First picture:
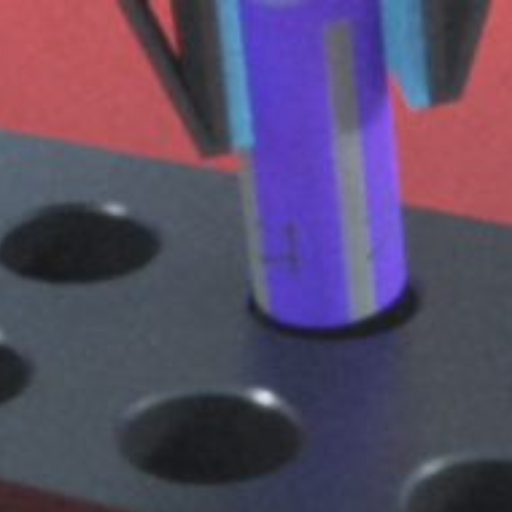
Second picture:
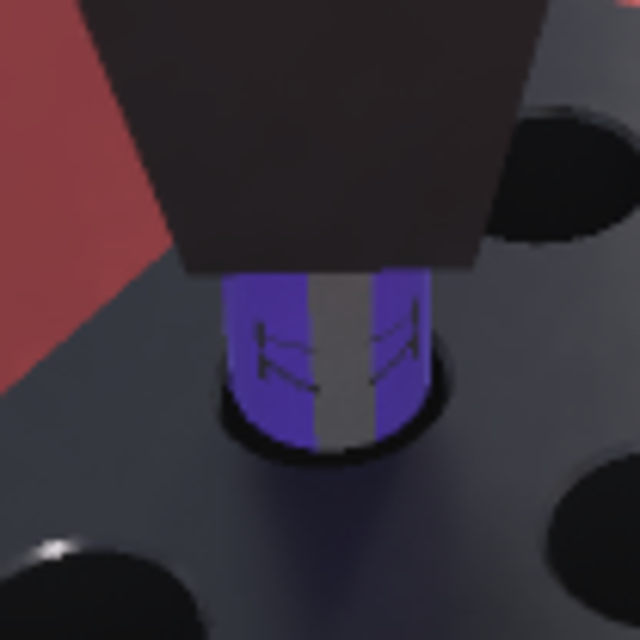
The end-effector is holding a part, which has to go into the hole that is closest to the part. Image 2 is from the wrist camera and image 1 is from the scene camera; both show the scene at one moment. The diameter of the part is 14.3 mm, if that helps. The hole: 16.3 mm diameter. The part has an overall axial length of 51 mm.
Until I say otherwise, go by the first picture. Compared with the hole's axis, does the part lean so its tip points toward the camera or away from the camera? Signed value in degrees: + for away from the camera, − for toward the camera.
+5.6
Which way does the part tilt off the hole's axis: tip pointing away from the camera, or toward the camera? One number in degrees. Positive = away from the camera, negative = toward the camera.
+5.6
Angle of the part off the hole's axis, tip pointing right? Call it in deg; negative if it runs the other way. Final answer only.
+6.2
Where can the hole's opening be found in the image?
[332, 295]
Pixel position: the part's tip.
[328, 285]
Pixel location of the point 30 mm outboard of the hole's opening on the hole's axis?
[342, 10]
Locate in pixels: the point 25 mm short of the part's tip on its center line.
[306, 64]
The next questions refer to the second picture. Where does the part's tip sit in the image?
[330, 374]
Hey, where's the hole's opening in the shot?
[332, 381]
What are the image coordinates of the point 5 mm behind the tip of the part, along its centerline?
[328, 327]
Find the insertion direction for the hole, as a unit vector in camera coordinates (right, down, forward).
[0.08, 0.77, 0.64]
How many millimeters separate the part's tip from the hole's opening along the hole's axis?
1 mm
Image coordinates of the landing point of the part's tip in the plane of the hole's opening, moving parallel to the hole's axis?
[332, 385]
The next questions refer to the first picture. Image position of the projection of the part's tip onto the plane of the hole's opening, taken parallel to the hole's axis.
[328, 295]
